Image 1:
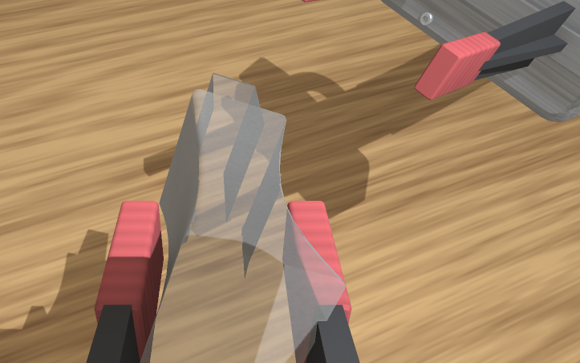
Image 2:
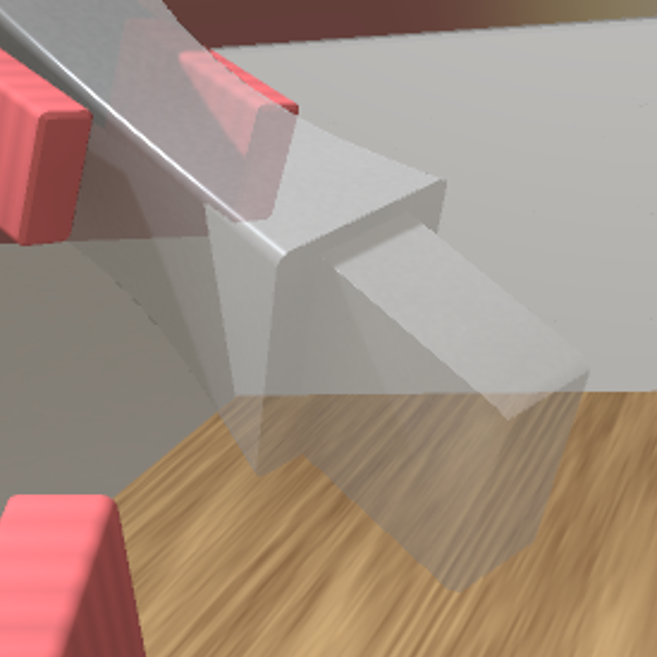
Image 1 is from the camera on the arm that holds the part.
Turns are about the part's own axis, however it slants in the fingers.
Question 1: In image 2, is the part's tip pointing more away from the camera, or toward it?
Toward
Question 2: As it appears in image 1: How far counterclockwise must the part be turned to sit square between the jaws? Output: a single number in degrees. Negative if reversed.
18
